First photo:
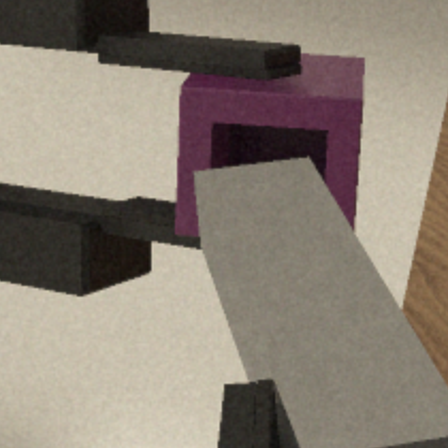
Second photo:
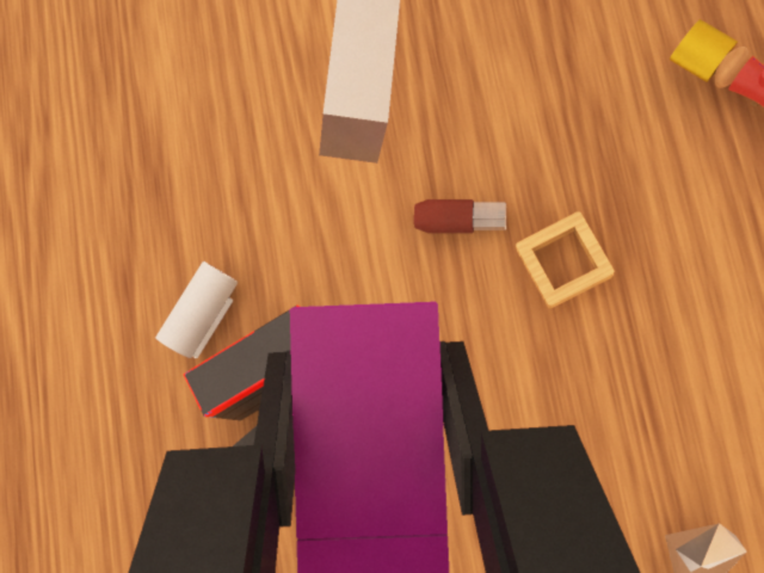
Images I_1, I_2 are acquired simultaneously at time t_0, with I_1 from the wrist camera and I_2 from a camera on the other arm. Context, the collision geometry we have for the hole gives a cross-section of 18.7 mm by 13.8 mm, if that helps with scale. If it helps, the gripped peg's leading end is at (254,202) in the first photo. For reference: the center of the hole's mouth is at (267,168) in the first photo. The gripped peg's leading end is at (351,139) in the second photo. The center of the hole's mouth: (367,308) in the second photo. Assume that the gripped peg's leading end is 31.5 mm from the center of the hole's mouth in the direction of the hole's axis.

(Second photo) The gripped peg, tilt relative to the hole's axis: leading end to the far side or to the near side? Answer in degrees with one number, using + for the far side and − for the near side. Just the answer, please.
-14
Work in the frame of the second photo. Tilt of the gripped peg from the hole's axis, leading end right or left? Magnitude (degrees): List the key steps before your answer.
Leading end at (351,139)
20 mm back along its center line: (362,47)
If it were straight, that would be at (348,35)
The difference has a component of 13.7 px right
At about 5.25 px/mm, that's 13.7 / 5.25 = 2.6 mm
Its back end leans asin(2.6 / 20) = 7° that way, so its leading end points left
Answer: 7° left
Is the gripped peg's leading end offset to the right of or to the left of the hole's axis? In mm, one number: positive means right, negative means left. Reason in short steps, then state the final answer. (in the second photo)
Leading end at (351,139), hole at (367,308)
Gap along the axis ≈ 31.5 mm
Pushed straight in, it lands at (357,309)
Its miss has a component of 9.4 px left
Scale that way ≈ 5.47 px/mm
Offset = 9.4 / 5.47 = 1.7 mm
Answer: -1.7
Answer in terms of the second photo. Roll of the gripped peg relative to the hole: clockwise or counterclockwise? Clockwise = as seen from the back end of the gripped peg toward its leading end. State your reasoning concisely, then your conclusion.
Across its leading end, its midline runs from (320,135) to (382,143)
Matched to the hole, that would run from (320,137) to (382,142)
So it's rolled about 8° counterclockwise
Answer: Counterclockwise
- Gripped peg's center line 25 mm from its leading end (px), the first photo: (287,272)
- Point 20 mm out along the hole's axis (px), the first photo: (259,196)
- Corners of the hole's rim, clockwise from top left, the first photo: (211,122), (328,130), (323,213), (208,205)
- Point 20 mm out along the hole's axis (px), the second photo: (363,200)
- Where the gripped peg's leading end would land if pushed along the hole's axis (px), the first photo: (268,157)
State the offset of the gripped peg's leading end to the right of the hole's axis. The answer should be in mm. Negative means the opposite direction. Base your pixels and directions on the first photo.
0.2
